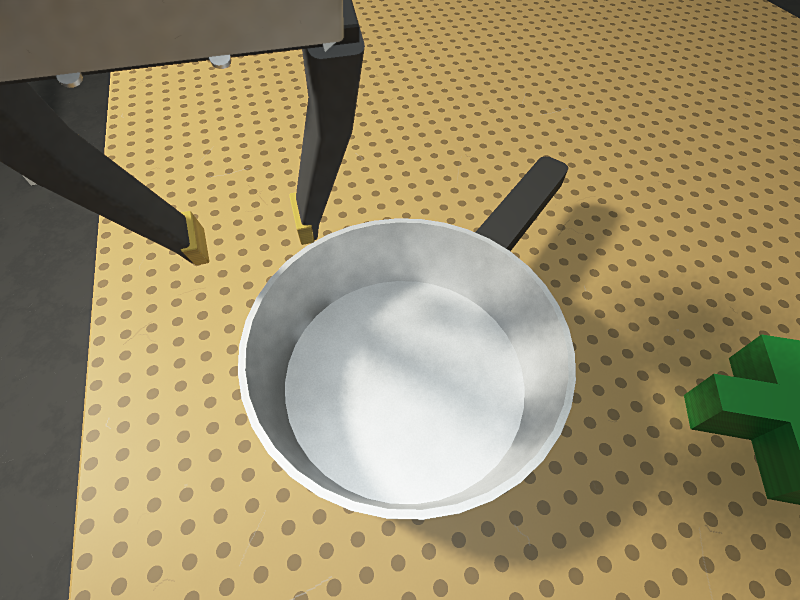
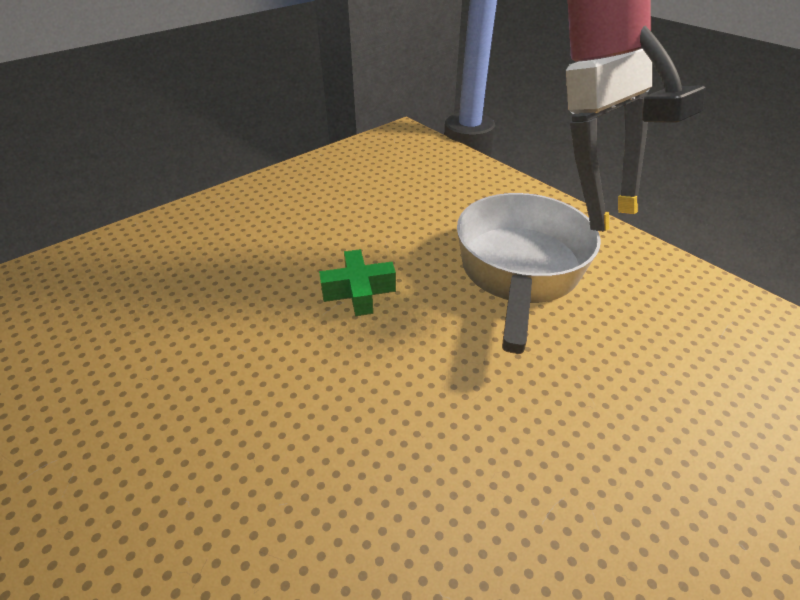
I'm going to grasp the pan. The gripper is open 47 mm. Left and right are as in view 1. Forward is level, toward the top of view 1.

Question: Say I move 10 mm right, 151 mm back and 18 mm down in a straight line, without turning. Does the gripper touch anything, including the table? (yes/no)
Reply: no
